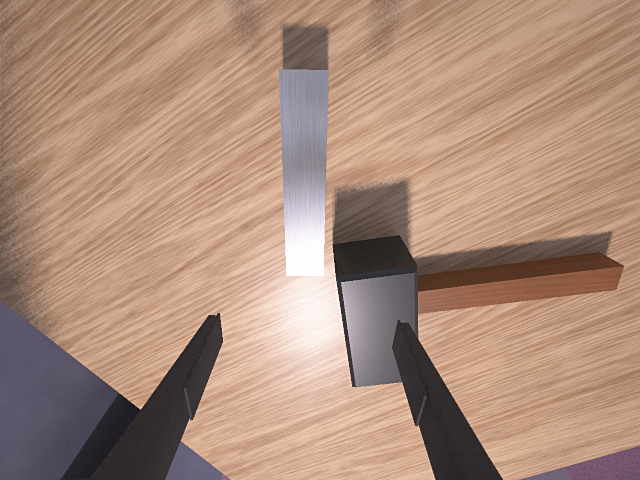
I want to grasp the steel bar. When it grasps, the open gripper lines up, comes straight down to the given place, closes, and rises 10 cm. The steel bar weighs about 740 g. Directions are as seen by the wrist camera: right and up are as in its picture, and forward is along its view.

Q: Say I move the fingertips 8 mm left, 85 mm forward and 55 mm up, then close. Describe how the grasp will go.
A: It's held firmly, and lifts cleanly.

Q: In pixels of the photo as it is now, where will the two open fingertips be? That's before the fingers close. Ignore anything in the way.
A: (251, 209) and (351, 214)
